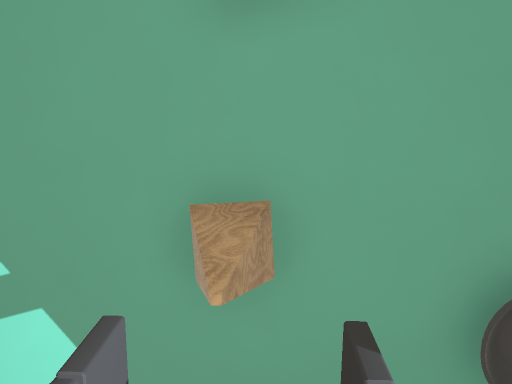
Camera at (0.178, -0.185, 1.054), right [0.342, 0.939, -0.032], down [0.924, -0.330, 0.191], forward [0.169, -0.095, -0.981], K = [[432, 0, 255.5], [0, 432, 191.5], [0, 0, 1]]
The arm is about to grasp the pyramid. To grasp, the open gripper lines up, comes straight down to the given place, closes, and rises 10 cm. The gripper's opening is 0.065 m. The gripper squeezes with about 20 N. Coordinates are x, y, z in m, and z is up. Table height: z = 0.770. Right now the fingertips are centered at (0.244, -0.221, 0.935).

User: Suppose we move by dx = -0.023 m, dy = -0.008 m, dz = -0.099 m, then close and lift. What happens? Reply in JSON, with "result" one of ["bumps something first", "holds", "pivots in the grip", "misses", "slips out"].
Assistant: {"result": "misses"}

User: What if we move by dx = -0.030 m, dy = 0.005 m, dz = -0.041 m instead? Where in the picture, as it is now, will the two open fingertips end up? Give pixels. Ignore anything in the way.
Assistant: (143, 222) and (312, 225)

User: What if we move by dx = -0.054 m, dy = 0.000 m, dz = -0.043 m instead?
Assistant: (108, 167) and (278, 169)

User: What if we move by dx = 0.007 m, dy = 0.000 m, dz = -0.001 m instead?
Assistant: (137, 370) and (349, 375)

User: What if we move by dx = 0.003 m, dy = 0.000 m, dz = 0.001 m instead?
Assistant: (128, 363) and (344, 369)
